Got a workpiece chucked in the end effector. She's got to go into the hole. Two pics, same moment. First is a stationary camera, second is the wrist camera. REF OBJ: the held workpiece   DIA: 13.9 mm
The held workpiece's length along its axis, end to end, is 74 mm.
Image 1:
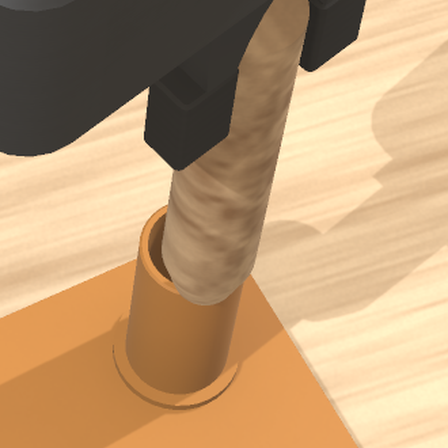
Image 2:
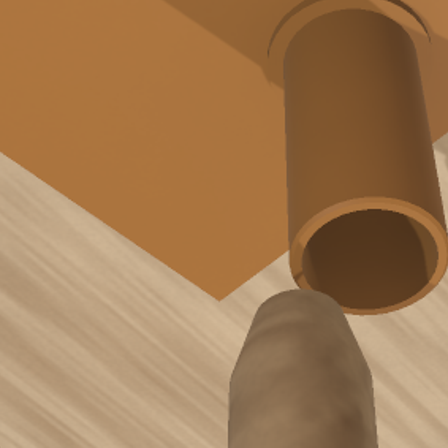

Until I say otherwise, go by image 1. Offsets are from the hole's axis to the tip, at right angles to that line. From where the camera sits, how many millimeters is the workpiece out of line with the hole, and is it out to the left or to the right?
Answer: 2.2 mm, to the right

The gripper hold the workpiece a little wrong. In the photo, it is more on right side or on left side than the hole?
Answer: Right side

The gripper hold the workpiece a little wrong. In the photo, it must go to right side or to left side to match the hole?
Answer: Left side

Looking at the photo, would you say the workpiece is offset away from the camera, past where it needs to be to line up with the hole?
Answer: No

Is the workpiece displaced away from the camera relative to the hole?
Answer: No
